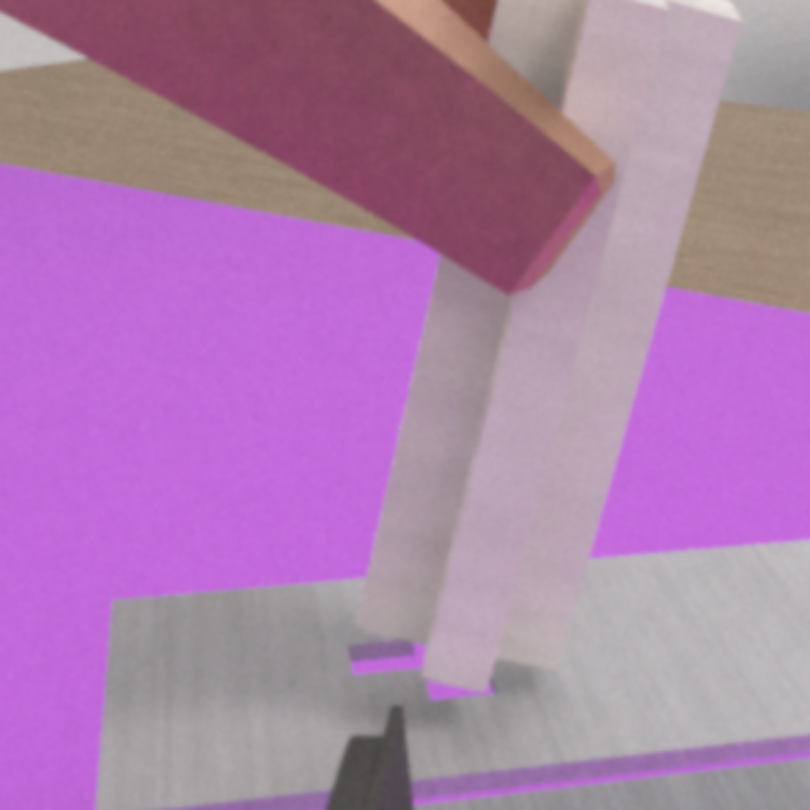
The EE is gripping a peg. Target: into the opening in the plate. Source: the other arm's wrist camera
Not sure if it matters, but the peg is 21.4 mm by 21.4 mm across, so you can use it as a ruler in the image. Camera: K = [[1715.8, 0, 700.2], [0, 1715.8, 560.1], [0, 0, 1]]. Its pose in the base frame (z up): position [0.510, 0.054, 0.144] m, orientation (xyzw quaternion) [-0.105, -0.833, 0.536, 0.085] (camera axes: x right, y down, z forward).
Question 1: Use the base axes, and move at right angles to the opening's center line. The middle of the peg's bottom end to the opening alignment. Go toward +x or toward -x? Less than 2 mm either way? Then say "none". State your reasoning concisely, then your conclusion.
Move to the right ≈ -0.8 mm, along [-0.99, 0.12, 0.00]
Move further from the camera ≈ 7.3 mm, along [-0.12, -0.99, 0.00]
x: -0.8 × -0.99 + 7.3 × -0.12 = -0.1 mm
=> none
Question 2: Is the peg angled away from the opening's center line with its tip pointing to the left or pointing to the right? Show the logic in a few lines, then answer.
Tip at (457,640)
50 mm back along its center line: (573,185)
If it were straight, that would be at (441,165)
The difference has a component of 131.1 px to the right
At about 10.66 px/mm, that's 131.1 / 10.66 = 12.3 mm
Its top leans asin(12.3 / 50) = 14° that way, so its tip points to the left
=> Left
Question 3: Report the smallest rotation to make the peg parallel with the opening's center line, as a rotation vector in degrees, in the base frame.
[3, 14, 0]
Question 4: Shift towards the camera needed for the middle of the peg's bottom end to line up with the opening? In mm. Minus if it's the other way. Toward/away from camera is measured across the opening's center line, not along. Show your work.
Tip at (457,640), opening at (450,649)
Gap along the axis ≈ 4.8 mm
Pushed straight in, it lands at (458,680)
Its miss has a component of 31.4 px nearer to the camera
Scale that way ≈ 4.28 px/mm
Offset = 31.4 / 4.28 = 7.3 mm
=> -7.3
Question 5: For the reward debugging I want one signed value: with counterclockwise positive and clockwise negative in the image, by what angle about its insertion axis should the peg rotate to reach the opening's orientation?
10°
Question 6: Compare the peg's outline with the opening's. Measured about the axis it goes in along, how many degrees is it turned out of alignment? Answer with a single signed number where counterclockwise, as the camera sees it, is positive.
-10 degrees
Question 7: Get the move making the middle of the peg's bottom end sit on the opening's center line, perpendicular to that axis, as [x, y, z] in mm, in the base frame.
[-0.2, -7.4, 0.0]
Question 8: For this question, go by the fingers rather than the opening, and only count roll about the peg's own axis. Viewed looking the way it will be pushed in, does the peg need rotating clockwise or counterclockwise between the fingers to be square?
clockwise
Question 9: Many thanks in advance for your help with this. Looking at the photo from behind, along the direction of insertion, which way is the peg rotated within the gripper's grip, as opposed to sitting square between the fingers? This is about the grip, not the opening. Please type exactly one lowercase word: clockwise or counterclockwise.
counterclockwise
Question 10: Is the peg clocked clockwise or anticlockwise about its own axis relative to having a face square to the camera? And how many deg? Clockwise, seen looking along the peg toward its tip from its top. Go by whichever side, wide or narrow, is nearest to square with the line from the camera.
Anticlockwise, 4 deg
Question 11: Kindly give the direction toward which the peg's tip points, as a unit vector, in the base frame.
[0.24, -0.06, -0.97]
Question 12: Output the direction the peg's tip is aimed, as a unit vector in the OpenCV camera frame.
[-0.28, 0.88, 0.39]
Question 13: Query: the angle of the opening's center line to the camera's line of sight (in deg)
63 deg
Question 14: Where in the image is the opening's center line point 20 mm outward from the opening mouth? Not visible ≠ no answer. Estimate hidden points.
(444,482)
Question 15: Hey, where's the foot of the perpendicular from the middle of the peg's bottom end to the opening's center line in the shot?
(449,610)
